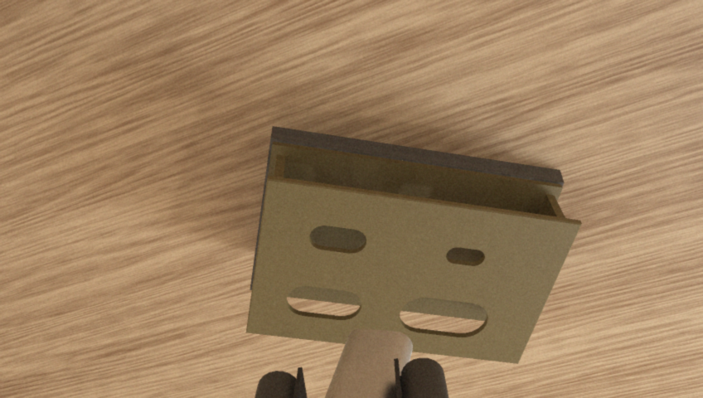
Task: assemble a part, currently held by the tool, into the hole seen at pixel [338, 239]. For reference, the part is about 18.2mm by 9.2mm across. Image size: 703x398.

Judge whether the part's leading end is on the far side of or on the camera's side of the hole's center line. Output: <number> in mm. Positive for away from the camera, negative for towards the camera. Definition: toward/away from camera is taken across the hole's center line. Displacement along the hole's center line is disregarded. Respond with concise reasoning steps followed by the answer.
Tip at (380, 342), hole at (338, 239)
Gap along the axis ≈ 44.9 mm
Pushed straight in, it lands at (371, 243)
Its miss has a component of 5.2 px away from the camera
Scale that way ≈ 2.44 px/mm
Offset = 5.2 / 2.44 = 2.1 mm
=> 2.1
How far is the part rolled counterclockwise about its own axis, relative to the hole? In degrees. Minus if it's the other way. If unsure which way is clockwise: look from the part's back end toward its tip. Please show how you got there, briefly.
Across its tip, its midline runs from (348, 339) to (412, 345)
Matched to the hole, that would run from (349, 332) to (411, 352)
So it's rolled about 17° counterclockwise
=> 17
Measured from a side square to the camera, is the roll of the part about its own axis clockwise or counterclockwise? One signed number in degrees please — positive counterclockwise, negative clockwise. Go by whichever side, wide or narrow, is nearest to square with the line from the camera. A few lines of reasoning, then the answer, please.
Across its tip, its midline runs from (348, 339) to (412, 345)
Square to the camera, that would run from (349, 331) to (411, 353)
So it's rolled about 18° counterclockwise
=> 18
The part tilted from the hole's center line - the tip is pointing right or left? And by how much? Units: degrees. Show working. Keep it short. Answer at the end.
Tip at (380, 342)
10 mm back along its center line: (372, 367)
If it were straight, that would be at (382, 370)
The difference has a component of 10.2 px left
At about 3.83 px/mm, that's 10.2 / 3.83 = 2.7 mm
Its back end leans asin(2.7 / 10) = 16° that way, so its tip points right
=> 16° right
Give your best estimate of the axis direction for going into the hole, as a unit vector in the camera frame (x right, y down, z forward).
[-0.03, -0.55, 0.83]
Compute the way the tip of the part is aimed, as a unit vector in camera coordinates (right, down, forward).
[0.24, -0.48, 0.84]
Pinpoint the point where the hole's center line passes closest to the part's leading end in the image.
(339, 338)
